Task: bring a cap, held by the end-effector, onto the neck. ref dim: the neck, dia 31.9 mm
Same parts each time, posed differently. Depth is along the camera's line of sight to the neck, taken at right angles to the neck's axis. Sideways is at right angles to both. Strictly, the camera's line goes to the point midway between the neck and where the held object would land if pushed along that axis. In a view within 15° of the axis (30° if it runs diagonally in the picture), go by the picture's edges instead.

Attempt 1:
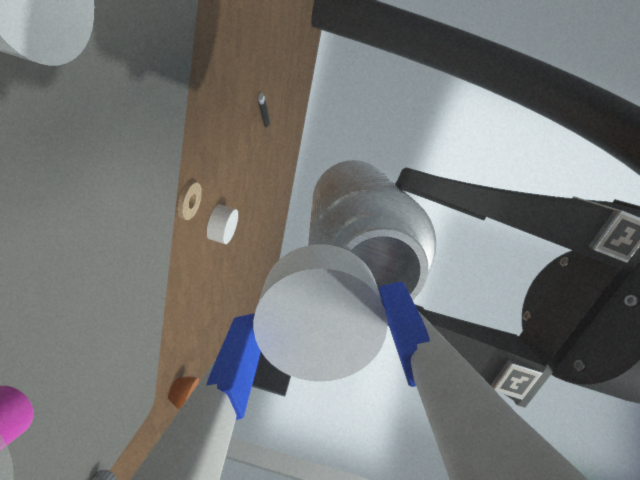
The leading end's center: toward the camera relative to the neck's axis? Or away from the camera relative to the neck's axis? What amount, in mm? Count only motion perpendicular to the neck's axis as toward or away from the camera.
Away, 5 mm
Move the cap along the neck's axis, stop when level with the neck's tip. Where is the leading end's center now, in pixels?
[320, 296]
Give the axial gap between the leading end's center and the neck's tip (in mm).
0 mm

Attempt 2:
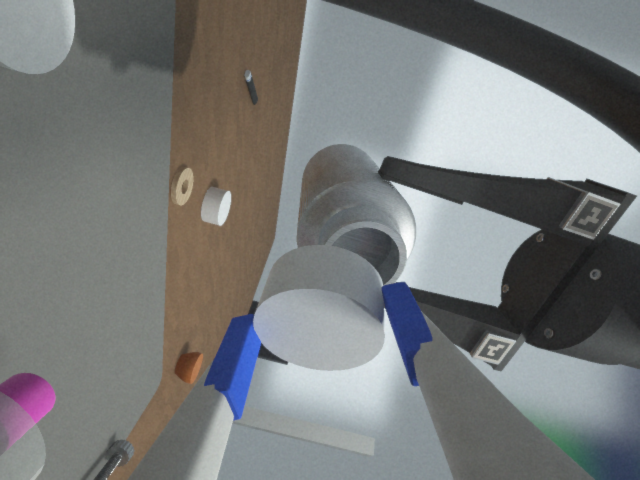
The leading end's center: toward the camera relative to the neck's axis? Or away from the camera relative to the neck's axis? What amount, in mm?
Away, 2 mm
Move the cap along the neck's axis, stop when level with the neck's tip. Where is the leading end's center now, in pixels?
[324, 271]
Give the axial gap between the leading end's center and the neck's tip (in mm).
11 mm

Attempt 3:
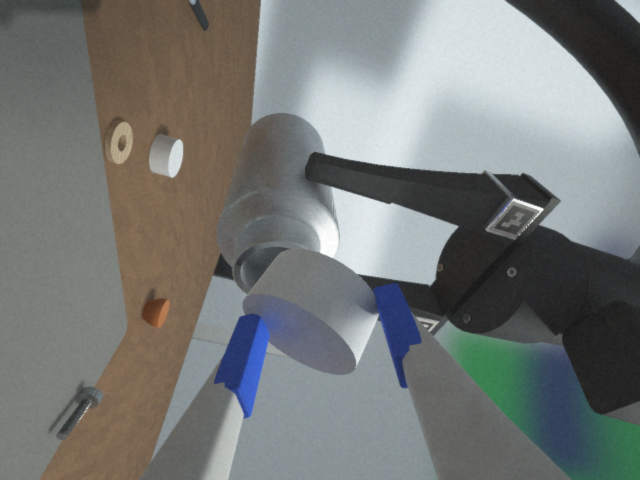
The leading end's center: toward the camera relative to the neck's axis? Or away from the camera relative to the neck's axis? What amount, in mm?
Toward, 3 mm
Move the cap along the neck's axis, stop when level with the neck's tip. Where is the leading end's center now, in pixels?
[321, 266]
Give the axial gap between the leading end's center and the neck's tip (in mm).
12 mm

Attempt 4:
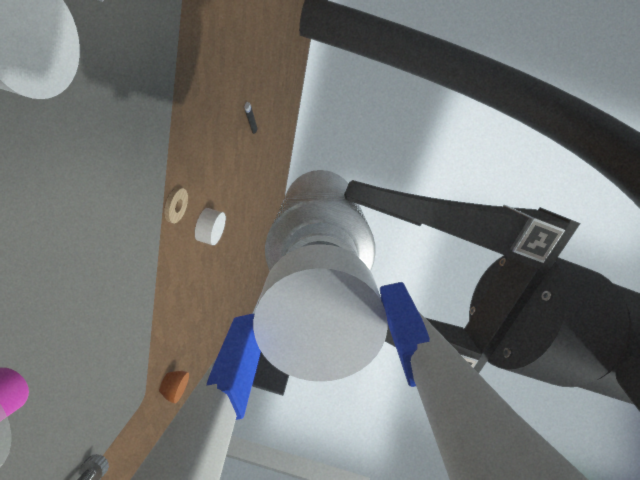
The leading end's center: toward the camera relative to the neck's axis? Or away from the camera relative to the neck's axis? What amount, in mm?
0 mm
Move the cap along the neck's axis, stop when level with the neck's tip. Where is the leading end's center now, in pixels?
[320, 272]
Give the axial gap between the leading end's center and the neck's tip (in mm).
19 mm

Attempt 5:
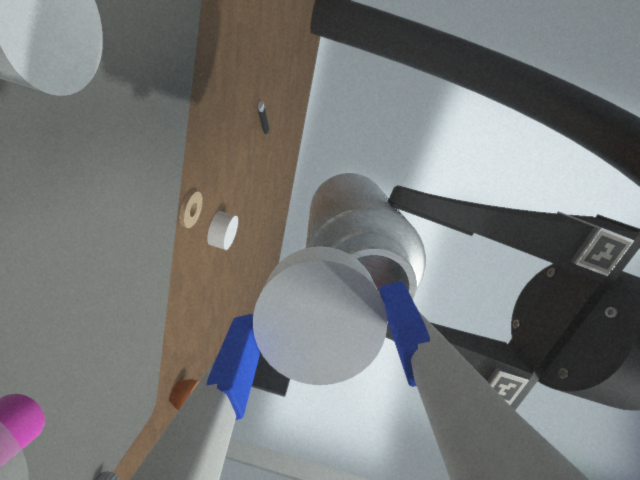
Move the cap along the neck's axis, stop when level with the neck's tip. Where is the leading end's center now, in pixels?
[320, 294]
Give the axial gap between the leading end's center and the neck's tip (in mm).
5 mm

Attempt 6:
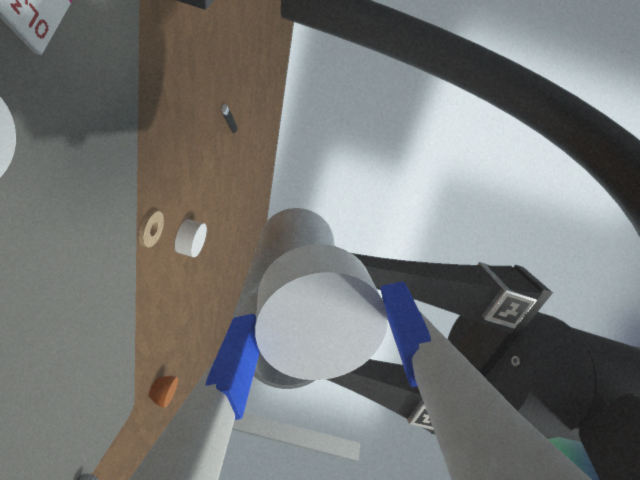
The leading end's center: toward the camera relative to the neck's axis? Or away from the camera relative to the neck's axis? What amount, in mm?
Toward, 33 mm
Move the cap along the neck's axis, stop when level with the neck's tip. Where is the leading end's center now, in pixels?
[315, 291]
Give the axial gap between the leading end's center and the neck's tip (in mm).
2 mm

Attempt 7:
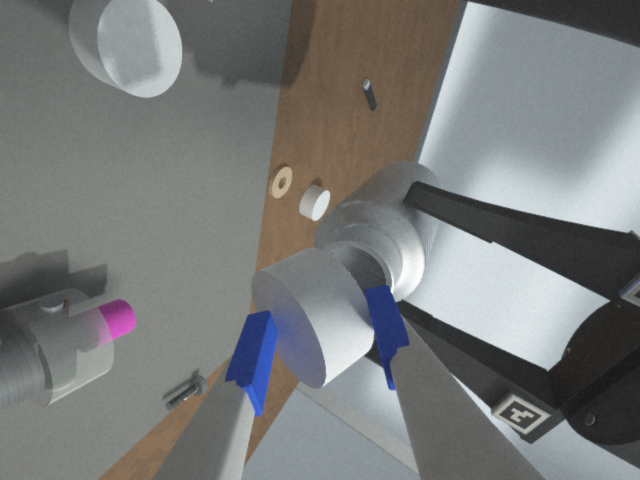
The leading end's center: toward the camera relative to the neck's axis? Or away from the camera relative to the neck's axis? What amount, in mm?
Toward, 2 mm
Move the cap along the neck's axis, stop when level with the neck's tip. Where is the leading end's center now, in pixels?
[350, 272]
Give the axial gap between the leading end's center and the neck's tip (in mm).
20 mm

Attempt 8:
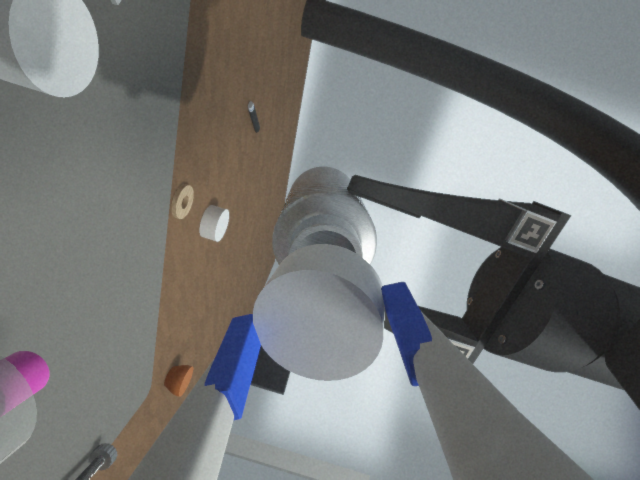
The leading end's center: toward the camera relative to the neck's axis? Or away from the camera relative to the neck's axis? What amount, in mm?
Away, 1 mm
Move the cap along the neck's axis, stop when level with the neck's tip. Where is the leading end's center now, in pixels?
[325, 261]
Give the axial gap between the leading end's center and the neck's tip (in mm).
28 mm
